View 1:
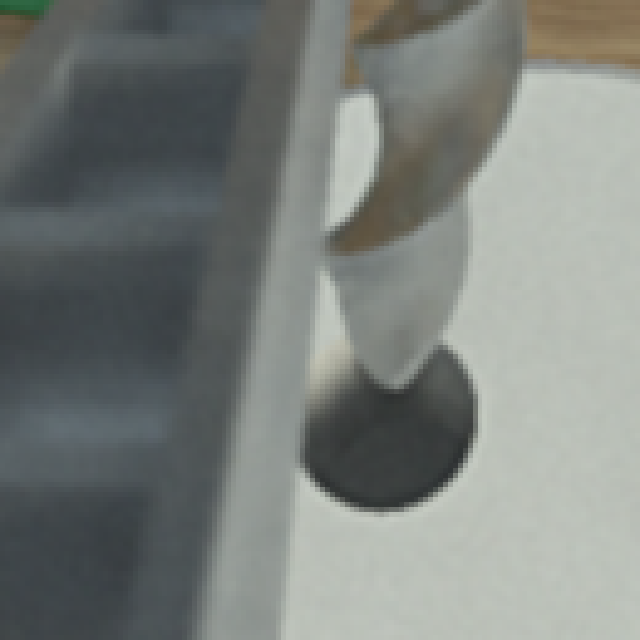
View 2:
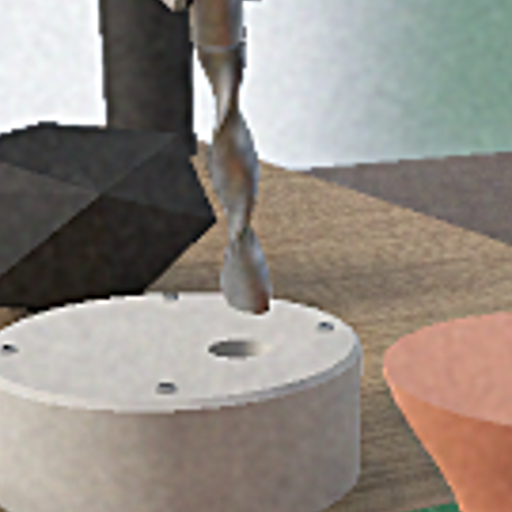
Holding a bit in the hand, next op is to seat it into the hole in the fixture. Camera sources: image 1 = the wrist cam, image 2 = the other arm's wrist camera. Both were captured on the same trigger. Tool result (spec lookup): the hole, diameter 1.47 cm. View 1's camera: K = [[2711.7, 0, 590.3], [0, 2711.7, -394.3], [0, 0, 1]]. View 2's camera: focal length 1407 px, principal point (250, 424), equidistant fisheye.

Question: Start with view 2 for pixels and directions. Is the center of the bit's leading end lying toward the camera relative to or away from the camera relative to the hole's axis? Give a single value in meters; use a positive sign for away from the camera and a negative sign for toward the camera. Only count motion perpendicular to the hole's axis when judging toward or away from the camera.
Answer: -0.0038

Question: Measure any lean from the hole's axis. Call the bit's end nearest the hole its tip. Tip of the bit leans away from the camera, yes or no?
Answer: Yes

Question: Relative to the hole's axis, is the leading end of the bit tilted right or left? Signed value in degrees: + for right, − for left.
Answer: 4

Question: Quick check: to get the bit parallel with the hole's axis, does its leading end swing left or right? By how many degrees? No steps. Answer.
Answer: 4 degrees left

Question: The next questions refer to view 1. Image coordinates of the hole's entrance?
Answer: (384, 417)

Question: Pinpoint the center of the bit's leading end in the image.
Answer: (376, 320)

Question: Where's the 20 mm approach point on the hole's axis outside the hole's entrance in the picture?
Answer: (364, 341)

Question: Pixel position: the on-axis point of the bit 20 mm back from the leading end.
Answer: (405, 193)

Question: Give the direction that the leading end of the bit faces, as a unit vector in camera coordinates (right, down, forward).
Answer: [-0.16, 0.64, 0.75]

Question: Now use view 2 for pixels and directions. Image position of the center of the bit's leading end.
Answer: (247, 306)

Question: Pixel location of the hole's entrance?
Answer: (239, 348)

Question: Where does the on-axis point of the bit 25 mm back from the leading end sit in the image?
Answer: (237, 206)

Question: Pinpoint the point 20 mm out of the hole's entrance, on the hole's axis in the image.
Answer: (237, 264)

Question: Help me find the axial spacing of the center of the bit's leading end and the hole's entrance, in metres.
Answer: 0.0109

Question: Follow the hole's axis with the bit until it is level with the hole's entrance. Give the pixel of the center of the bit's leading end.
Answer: (248, 353)

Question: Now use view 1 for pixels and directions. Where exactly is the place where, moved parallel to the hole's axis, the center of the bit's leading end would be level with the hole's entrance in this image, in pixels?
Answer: (386, 361)

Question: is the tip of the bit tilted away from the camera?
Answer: no

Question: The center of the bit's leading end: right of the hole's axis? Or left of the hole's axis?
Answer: Right
